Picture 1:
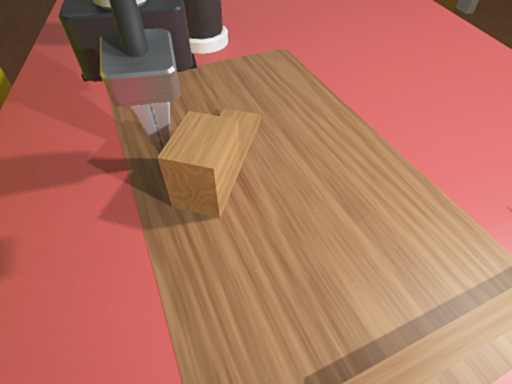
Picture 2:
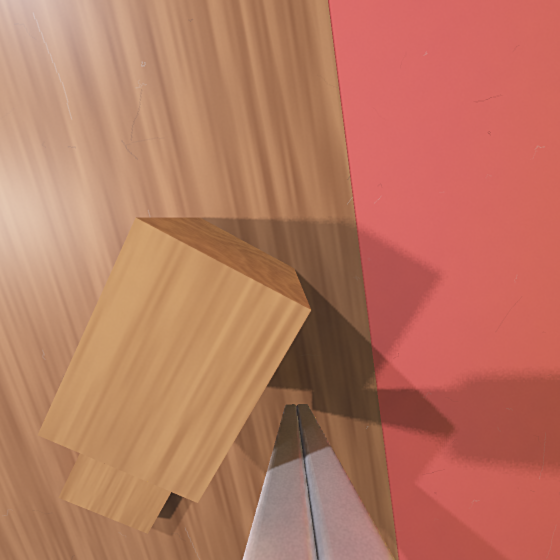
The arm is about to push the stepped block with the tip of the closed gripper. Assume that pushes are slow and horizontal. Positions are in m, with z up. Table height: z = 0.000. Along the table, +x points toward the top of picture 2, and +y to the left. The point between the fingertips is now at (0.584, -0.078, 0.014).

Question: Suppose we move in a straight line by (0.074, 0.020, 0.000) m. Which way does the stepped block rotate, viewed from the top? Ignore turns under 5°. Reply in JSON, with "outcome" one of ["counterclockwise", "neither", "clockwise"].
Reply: {"outcome": "counterclockwise"}

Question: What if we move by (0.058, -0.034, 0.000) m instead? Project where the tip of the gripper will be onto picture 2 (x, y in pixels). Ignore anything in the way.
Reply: (370, 300)

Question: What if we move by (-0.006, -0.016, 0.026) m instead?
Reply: (339, 464)

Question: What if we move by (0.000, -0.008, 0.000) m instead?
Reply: (312, 413)
